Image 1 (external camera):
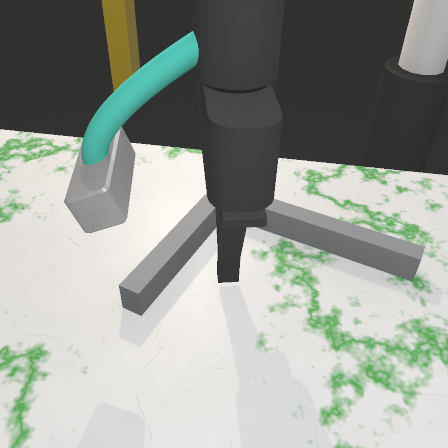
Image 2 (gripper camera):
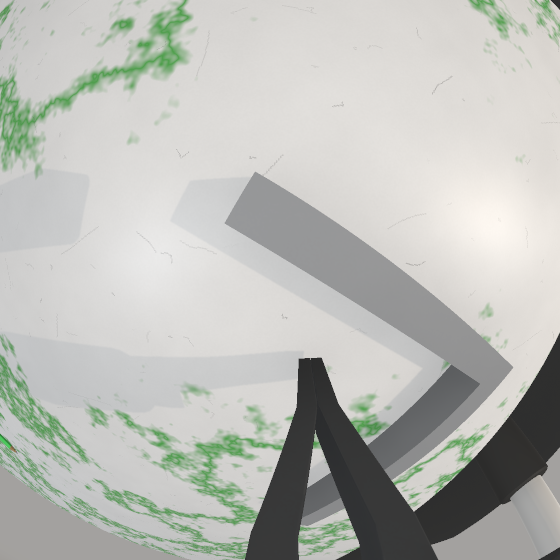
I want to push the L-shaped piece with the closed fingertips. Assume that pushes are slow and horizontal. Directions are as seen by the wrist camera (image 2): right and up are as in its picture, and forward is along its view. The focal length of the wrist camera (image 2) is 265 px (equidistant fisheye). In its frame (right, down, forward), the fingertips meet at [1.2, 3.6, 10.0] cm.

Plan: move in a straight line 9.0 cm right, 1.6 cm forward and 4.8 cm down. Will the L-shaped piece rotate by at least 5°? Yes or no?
No
